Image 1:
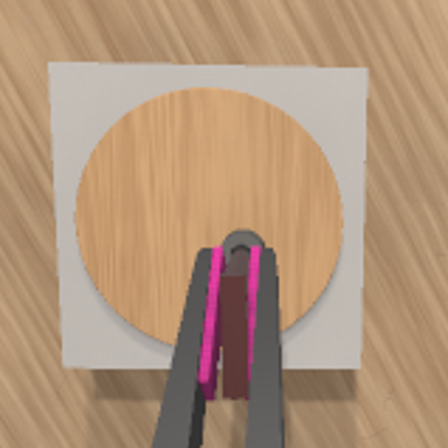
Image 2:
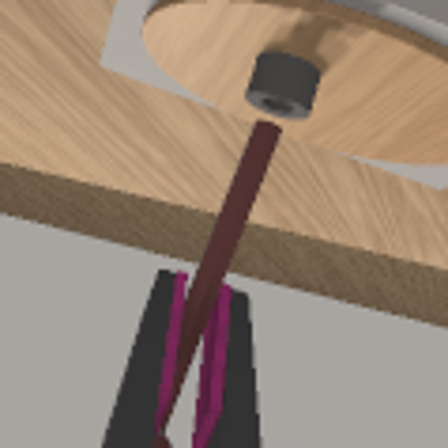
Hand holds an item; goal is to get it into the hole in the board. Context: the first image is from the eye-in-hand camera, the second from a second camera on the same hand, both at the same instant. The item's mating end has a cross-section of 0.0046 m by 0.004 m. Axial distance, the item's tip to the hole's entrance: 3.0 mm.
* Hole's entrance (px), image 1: x=241, y=256
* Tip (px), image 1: x=241, y=259
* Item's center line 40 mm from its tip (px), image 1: x=235, y=283
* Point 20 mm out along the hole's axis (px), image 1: x=232, y=275
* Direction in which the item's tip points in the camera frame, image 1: [-0.10, -0.09, 0.99]
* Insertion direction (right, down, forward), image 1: [-0.04, -0.18, 0.98]
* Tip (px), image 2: x=269, y=124
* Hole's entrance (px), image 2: x=277, y=106
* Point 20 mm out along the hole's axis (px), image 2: x=237, y=235
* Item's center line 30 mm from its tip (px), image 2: x=193, y=317
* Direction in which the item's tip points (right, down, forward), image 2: [0.36, -0.92, 0.14]
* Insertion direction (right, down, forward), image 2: [0.28, -0.93, 0.22]
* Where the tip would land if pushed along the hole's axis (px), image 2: x=275, y=105
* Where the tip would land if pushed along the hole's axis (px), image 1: x=242, y=256

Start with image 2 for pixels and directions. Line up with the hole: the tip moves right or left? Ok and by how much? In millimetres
Right, 0.3 mm

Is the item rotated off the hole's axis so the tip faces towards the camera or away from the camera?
Towards

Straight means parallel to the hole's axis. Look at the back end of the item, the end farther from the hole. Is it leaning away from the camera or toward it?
Away

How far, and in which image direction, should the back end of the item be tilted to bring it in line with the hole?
4.3° to the right

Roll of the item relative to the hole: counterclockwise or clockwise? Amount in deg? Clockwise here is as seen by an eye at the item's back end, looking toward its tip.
Hard to tell from this view: somewhere between 4.0 degrees clockwise and 28.0 degrees counterclockwise. I'd look again from closer, or from another side.
